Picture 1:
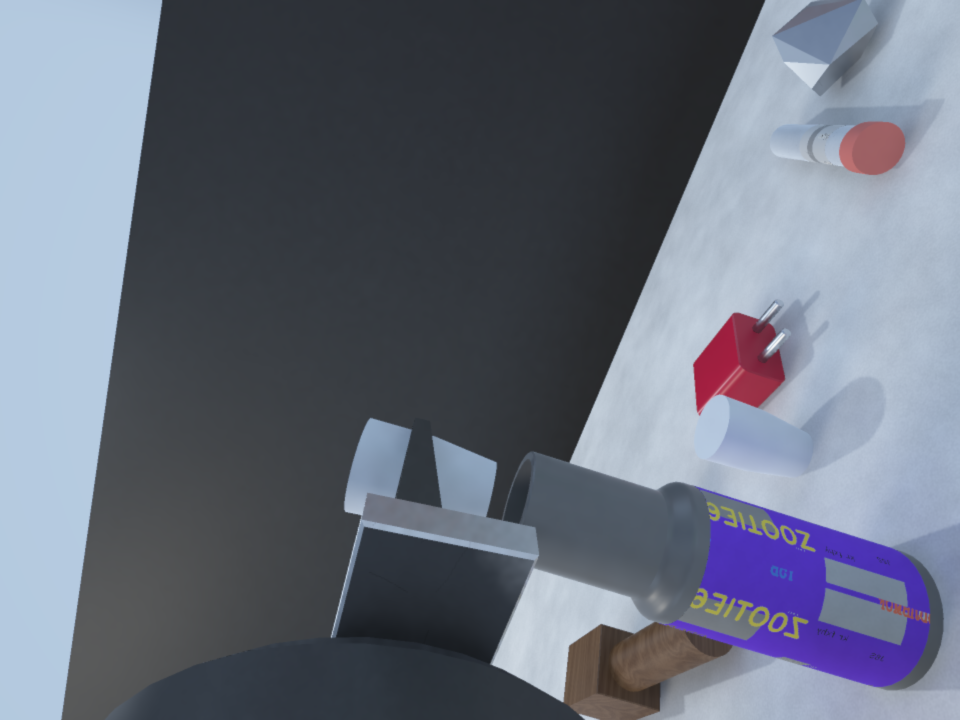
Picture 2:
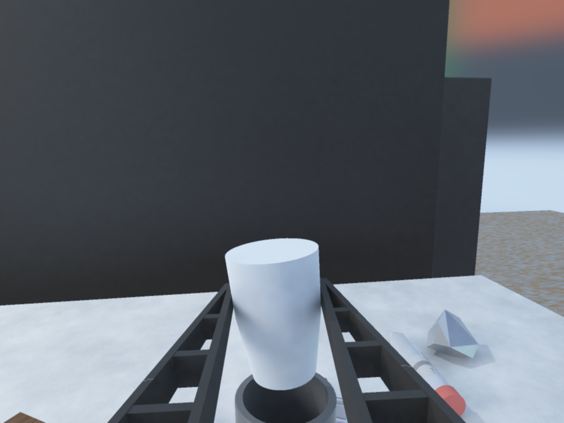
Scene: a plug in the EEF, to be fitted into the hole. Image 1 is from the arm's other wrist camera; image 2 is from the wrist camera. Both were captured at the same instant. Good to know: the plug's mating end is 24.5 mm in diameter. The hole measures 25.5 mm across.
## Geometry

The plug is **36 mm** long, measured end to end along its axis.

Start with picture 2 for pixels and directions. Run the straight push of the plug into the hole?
Not yet. Swing the plug's tail end 5.1 degrees right, pivoting on its leading end. Then push it straight in.
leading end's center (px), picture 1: (488, 495)
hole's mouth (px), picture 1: (515, 503)
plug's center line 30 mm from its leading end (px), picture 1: (382, 469)
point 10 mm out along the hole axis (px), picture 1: (481, 493)
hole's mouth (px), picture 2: (285, 394)
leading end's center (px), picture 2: (284, 369)
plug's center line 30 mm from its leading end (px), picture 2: (274, 272)
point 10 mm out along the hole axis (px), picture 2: (285, 363)
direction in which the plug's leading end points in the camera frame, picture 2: [0.10, 0.98, 0.16]
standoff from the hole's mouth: 0.78 cm
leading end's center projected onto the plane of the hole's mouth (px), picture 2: (284, 393)
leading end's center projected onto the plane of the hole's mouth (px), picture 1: (515, 503)

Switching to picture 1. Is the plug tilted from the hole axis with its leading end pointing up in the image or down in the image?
up
